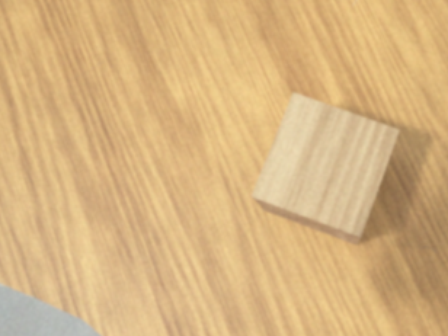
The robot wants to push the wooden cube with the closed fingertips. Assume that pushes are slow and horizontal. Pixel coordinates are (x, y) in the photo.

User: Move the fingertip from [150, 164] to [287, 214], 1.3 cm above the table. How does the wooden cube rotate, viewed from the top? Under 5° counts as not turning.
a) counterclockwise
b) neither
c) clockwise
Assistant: a
